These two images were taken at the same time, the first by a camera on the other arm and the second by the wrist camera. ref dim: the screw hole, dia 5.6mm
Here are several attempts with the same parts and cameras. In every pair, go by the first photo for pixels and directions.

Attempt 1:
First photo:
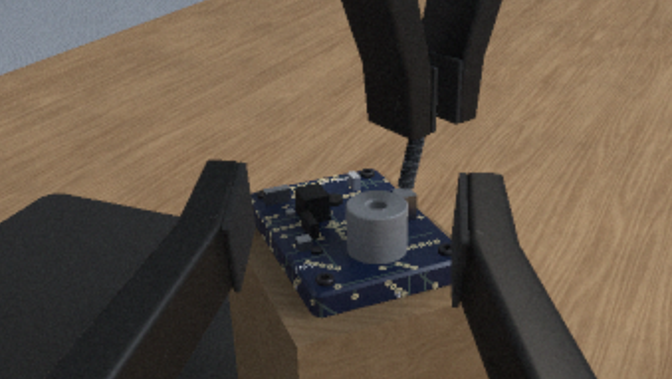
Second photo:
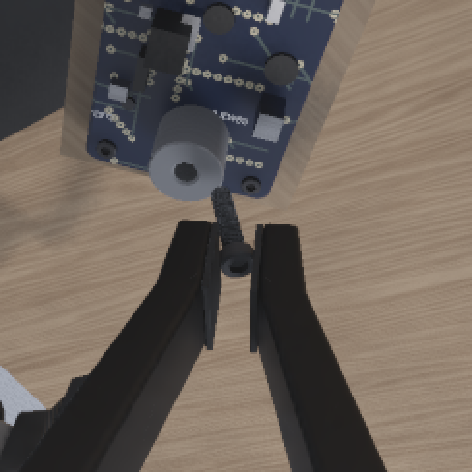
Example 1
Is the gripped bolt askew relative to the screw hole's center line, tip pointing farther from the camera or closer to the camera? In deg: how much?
Closer, 10°

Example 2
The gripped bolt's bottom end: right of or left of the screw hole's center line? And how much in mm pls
Right, 8.1 mm

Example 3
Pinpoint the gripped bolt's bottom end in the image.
(405, 187)

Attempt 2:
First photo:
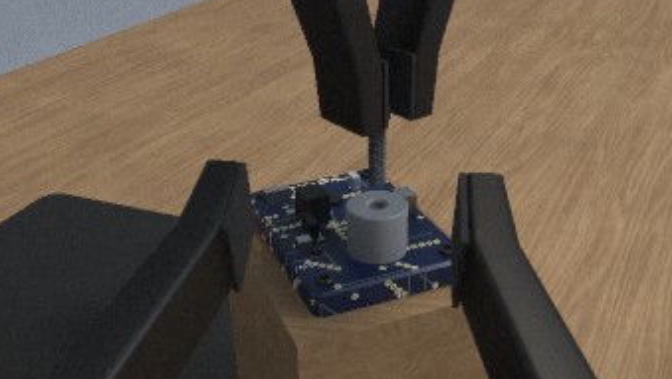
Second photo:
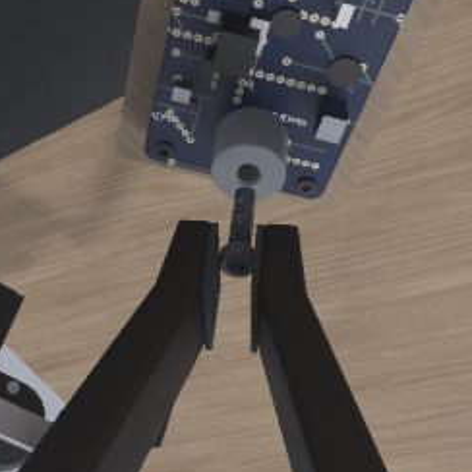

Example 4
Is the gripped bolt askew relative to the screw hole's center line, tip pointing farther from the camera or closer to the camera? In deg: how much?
0°

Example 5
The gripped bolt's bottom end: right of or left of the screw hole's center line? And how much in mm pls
0.0 mm

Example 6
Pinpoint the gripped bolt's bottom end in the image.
(376, 182)
